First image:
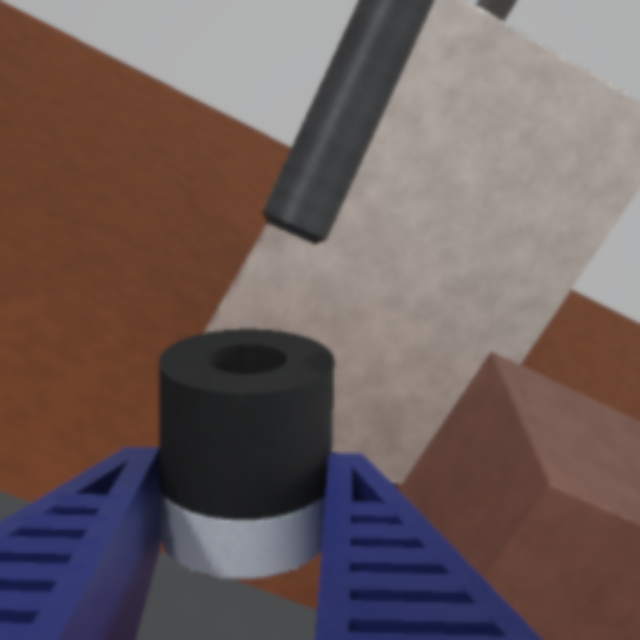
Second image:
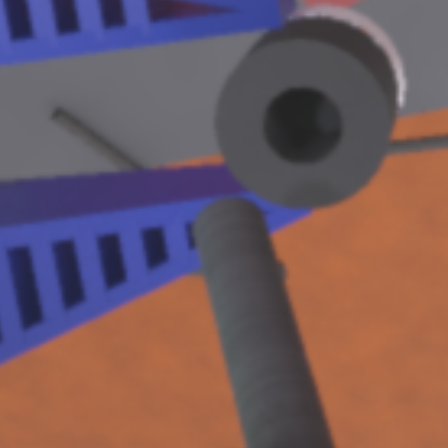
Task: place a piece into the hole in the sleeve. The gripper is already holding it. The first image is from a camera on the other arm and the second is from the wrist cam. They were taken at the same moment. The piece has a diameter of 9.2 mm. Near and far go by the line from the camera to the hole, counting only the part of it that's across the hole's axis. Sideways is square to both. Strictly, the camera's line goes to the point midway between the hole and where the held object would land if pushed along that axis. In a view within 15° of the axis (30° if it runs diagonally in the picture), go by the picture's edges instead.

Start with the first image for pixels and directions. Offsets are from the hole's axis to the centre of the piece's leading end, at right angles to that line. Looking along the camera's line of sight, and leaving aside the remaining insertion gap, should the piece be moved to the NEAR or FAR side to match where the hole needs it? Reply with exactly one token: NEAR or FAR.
FAR
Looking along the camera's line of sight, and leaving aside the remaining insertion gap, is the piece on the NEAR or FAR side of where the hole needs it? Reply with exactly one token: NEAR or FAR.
NEAR
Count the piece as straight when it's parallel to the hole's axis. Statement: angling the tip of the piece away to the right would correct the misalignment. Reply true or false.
true
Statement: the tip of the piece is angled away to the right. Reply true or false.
false
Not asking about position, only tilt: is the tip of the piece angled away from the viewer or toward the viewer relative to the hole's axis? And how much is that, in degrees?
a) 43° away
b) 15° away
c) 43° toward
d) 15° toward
d
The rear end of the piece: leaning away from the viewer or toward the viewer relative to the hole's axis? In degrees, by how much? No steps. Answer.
15° away
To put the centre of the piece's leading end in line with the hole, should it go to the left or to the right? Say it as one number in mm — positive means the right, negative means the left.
-5.6
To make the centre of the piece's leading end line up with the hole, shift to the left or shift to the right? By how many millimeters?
5.6 mm left
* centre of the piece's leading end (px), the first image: [290, 234]
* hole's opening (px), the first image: [247, 358]
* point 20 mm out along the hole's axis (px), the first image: [248, 220]
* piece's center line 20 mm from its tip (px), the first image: [354, 94]
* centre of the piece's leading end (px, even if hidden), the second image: [227, 219]
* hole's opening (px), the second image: [302, 125]
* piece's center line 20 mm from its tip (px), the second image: [256, 322]
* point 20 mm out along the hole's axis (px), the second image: [282, 165]
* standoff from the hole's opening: 20.5 mm
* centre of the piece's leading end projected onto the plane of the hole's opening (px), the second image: [253, 174]
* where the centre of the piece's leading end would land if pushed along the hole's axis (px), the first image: [287, 381]
